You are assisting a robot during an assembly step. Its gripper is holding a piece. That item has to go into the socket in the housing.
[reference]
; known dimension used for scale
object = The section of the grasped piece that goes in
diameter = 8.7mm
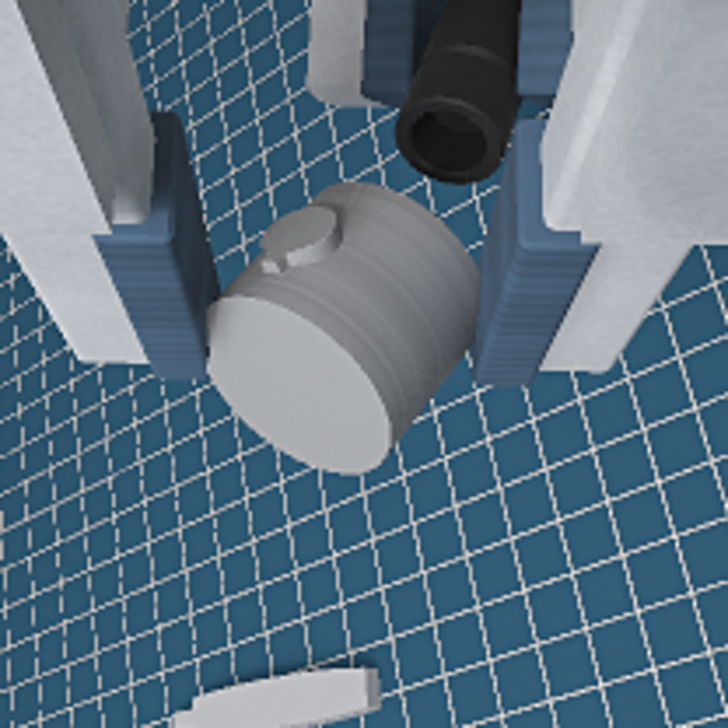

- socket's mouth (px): (447, 144)
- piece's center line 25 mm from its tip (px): (307, 370)
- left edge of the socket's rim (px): (410, 130)
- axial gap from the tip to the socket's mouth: 10.7 mm
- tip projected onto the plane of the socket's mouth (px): (448, 171)
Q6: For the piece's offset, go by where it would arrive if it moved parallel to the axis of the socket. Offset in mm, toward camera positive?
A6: -4.1 mm
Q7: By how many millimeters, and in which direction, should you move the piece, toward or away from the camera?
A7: 4.1 mm toward the camera
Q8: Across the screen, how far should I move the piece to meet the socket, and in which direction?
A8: 1.2 mm to the left
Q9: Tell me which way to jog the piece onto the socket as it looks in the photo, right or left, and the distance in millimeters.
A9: Left, 1.2 millimeters
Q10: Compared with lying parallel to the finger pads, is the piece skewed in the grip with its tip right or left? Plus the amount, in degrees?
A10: right, 31.8°
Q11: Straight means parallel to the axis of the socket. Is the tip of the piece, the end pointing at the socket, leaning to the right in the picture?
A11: Yes
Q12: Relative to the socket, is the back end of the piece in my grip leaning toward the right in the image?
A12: No
